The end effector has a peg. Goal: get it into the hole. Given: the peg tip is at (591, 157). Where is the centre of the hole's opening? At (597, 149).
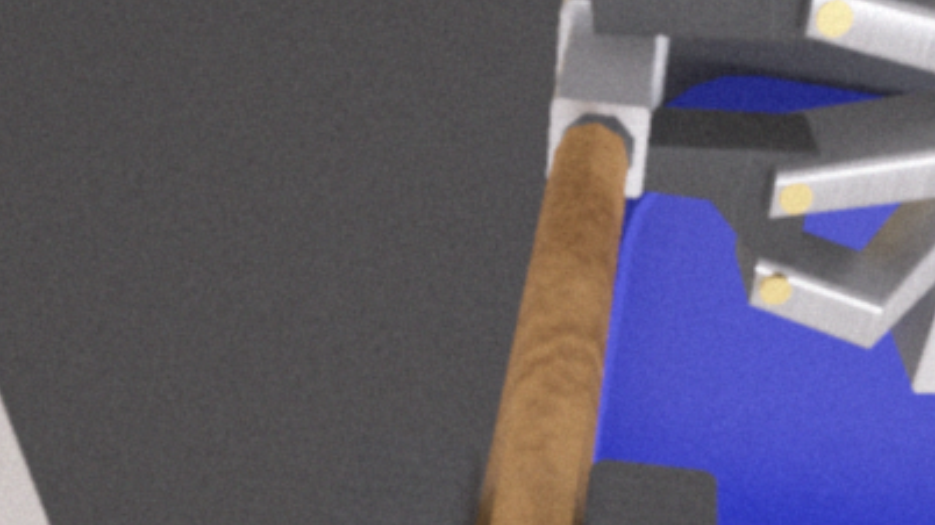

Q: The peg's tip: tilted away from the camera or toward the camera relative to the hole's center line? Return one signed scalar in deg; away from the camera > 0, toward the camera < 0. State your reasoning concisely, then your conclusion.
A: If it were straight, the peg would be seen about 28° from end-on
It's seen about 28° from end-on
Its back end leans 28 - 28 = 0°
Final answer: 0
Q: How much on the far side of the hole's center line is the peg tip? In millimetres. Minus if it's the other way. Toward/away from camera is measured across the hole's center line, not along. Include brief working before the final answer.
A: Tip at (591, 157), hole at (597, 149)
Gap along the axis ≈ 6.5 mm
Pushed straight in, it lands at (595, 130)
Its miss has a component of 18.0 px toward the camera
Scale that way ≈ 7.82 px/mm
Offset = 18.0 / 7.82 = 2.3 mm
Final answer: -2.3
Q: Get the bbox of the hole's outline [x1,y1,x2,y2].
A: [559, 112, 635, 184]
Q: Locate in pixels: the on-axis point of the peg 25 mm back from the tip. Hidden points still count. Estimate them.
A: (571, 277)
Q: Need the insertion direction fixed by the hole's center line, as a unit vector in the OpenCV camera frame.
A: [0.07, -0.71, 0.70]
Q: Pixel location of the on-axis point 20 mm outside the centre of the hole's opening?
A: (583, 237)
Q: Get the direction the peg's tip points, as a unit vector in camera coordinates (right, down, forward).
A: [0.07, -0.71, 0.70]
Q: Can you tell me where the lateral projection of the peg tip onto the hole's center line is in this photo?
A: (593, 176)
